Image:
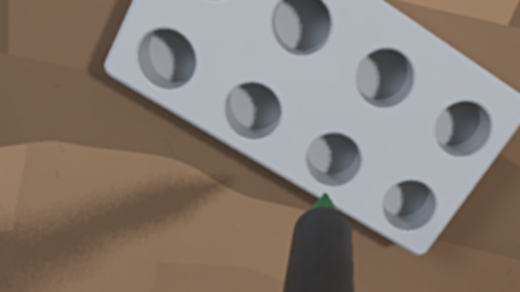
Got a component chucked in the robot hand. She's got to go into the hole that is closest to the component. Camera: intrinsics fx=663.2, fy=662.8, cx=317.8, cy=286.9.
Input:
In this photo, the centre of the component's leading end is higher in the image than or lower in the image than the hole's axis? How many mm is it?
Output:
lower, 1.1 mm
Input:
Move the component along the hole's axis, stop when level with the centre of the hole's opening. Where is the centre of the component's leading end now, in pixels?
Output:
(323, 163)
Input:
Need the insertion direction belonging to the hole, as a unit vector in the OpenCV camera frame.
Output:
[0.00, -0.43, 0.90]
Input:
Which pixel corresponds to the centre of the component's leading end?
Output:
(325, 194)
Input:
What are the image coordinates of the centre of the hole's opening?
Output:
(333, 160)
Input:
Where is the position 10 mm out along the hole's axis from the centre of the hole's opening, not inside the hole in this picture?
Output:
(334, 167)
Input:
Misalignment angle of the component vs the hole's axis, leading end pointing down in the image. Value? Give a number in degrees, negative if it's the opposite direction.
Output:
-2
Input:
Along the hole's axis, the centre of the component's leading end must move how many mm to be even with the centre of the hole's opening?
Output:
Can't tell exactly when looking along the axis: probably 39 to 68 mm. A look from the side would settle it.
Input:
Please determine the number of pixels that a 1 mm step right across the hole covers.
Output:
2.4
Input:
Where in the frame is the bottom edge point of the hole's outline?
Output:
(333, 187)
